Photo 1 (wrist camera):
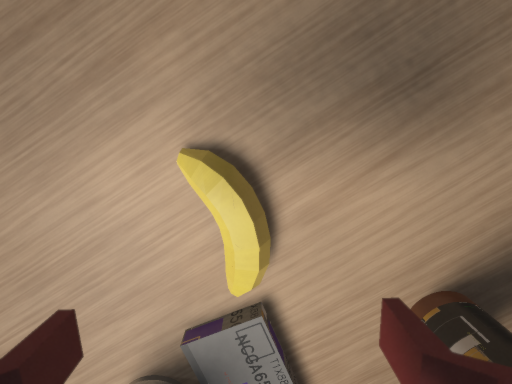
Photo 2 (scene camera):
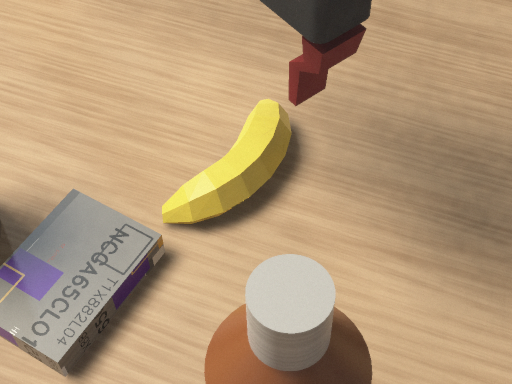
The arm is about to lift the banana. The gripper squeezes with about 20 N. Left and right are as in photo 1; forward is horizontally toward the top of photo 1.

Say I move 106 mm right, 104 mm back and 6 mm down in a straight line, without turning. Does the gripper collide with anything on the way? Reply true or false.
true
